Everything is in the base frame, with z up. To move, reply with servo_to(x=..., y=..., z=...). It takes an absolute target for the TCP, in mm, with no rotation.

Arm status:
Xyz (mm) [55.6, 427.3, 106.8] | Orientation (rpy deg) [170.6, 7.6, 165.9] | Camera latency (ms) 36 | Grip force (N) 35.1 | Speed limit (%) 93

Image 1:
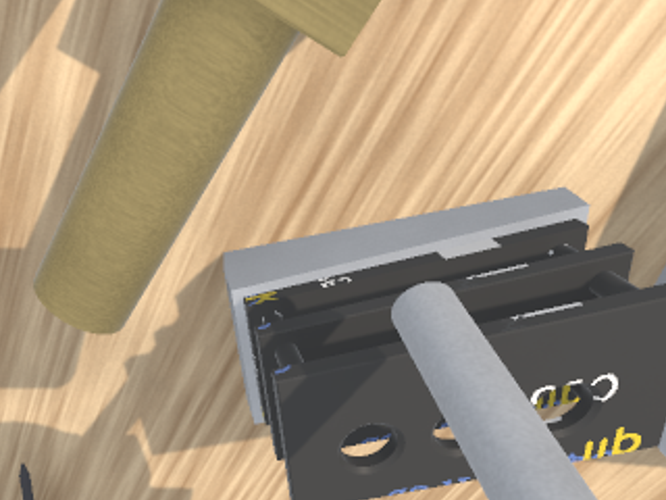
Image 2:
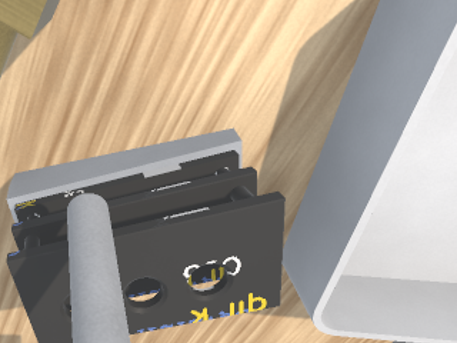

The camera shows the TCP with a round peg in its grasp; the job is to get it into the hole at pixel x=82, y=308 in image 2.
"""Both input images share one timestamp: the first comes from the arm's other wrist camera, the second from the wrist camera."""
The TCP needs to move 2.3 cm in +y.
servo_to(x=55.6, y=450.3, z=106.8)

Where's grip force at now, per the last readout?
35.1 N
